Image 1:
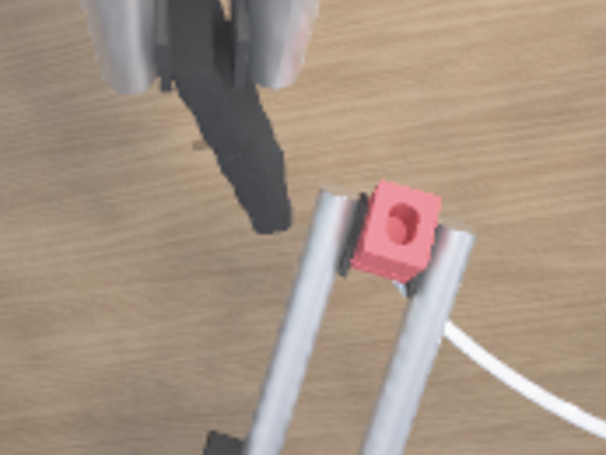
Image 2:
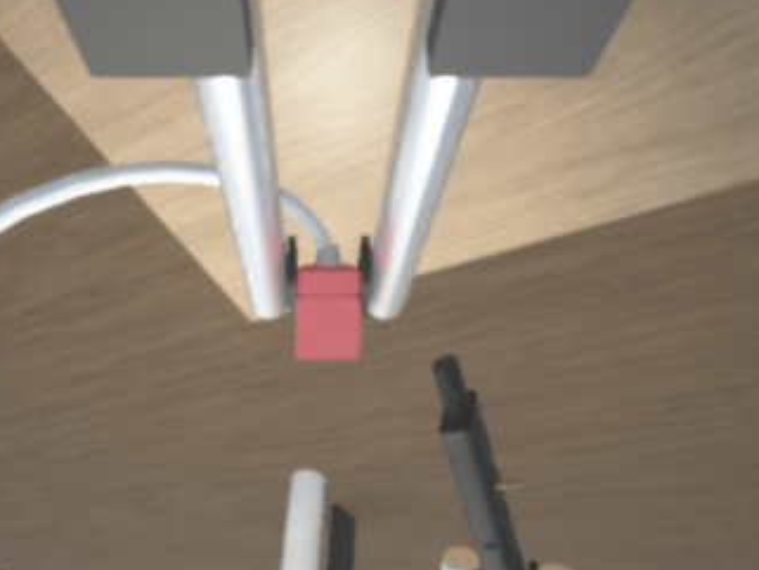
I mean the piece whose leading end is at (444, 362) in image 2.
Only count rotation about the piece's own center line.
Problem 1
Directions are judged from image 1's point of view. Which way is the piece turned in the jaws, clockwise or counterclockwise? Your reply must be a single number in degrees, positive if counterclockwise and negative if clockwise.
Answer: -2
